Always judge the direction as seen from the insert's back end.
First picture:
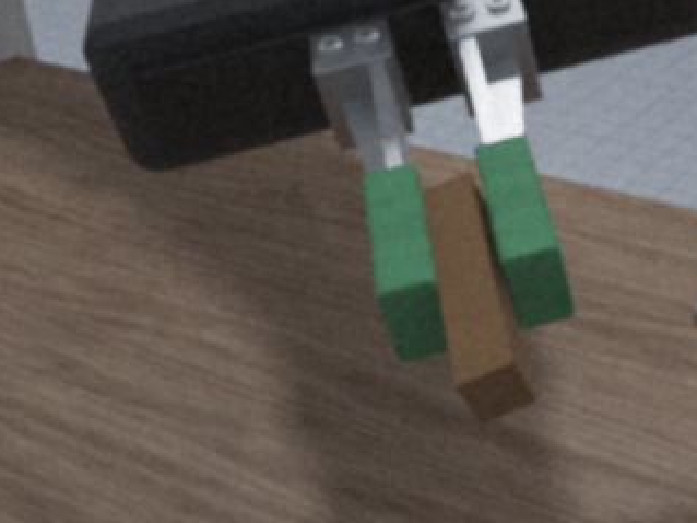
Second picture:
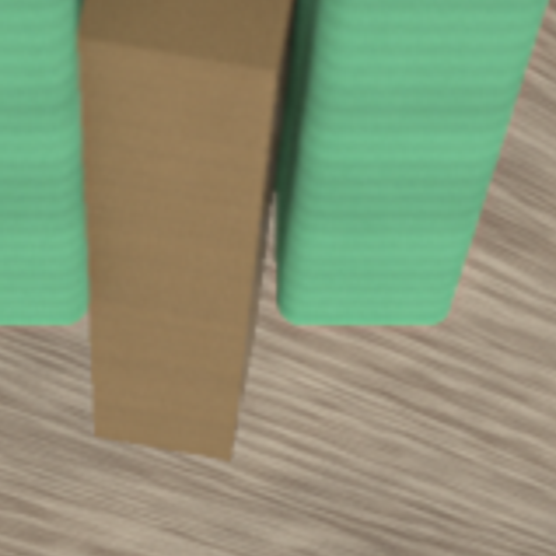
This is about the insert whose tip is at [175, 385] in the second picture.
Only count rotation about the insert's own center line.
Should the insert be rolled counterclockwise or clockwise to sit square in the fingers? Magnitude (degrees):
counterclockwise, 11°

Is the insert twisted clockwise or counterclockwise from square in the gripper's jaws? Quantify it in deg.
clockwise, 11°

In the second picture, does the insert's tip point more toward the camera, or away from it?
away
